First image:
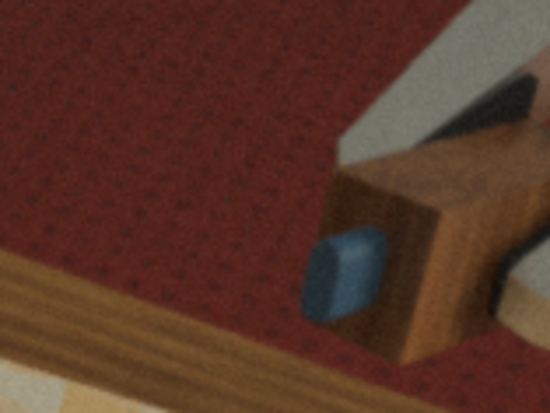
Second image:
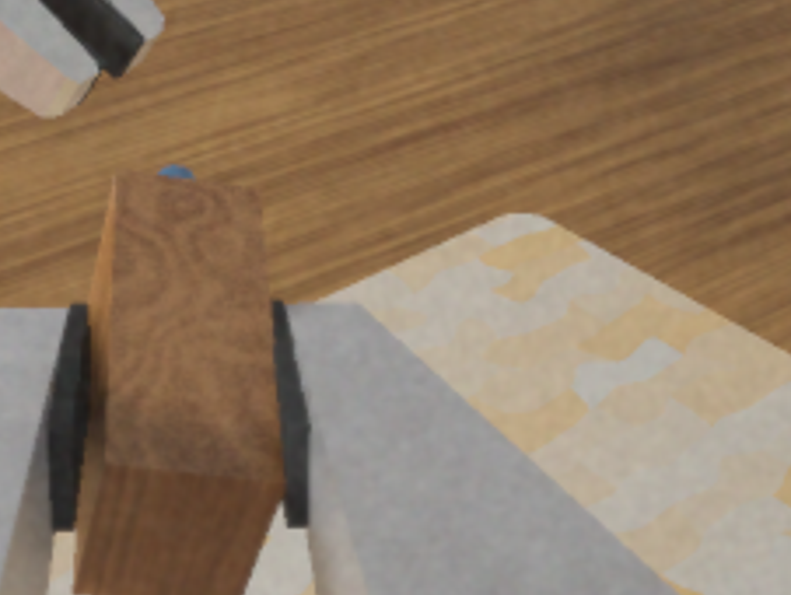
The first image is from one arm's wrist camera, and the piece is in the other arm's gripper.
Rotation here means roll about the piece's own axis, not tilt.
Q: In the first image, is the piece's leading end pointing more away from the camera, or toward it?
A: Toward
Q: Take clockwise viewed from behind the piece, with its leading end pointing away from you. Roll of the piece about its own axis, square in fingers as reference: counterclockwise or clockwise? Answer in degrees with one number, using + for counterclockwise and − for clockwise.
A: -12
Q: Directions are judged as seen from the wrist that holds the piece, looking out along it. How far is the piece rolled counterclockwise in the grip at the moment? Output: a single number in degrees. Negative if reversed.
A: -12
